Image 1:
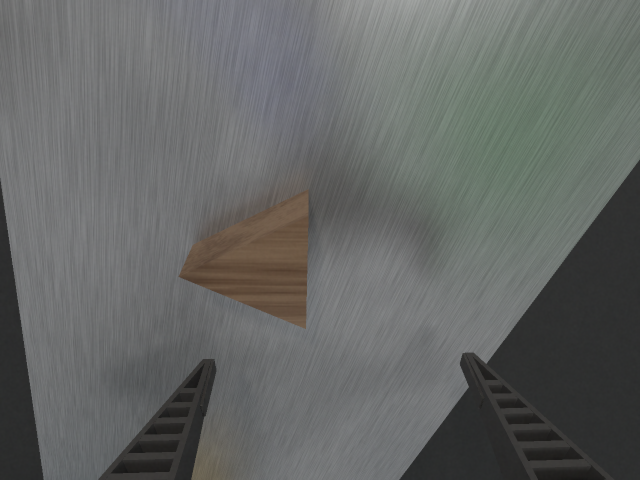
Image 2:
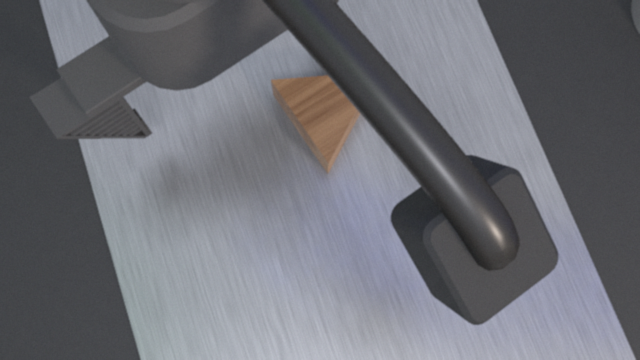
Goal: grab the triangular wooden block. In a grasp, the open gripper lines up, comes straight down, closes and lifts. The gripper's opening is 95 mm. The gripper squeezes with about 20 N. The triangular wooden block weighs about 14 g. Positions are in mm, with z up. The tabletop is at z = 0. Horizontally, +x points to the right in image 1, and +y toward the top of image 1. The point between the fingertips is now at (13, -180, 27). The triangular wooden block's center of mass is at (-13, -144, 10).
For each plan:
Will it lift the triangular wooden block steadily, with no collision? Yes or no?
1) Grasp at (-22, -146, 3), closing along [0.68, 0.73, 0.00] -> Yes
